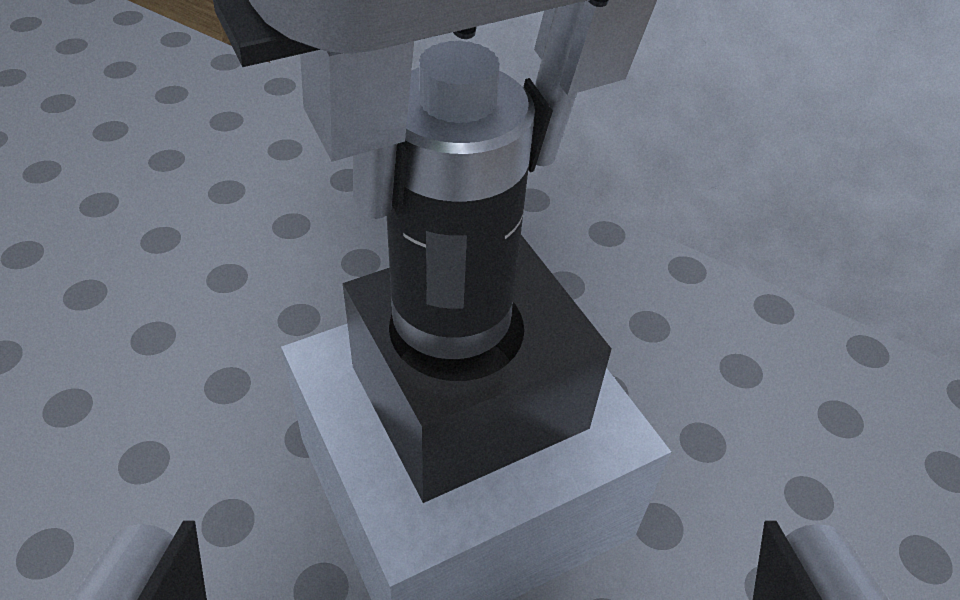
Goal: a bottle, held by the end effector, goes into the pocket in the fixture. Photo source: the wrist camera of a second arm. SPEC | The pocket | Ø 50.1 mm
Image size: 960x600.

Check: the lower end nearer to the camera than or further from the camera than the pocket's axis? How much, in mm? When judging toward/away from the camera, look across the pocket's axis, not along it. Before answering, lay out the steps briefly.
Lower end at (451, 315), pocket at (456, 326)
Gap along the axis ≈ 3.3 mm
Pushed straight in, it lands at (451, 321)
Its miss has a component of 4.9 px further from the camera
Scale that way ≈ 2.06 px/mm
Offset = 4.9 / 2.06 = 2.4 mm
=> further, 2.4 mm
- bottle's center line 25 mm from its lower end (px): (453, 268)
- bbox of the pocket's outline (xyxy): [389, 277, 523, 381]
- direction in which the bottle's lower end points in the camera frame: [-0.05, 0.67, 0.75]
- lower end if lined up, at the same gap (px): (457, 320)
